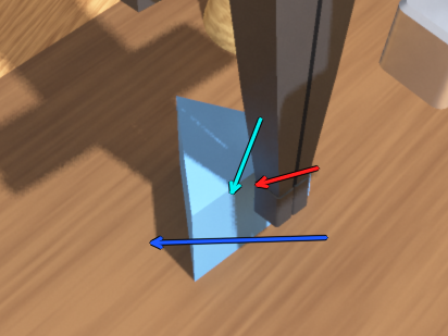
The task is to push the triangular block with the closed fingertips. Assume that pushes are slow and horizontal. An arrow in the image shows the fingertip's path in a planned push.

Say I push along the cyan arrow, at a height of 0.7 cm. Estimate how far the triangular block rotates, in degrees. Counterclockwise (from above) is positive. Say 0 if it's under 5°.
0
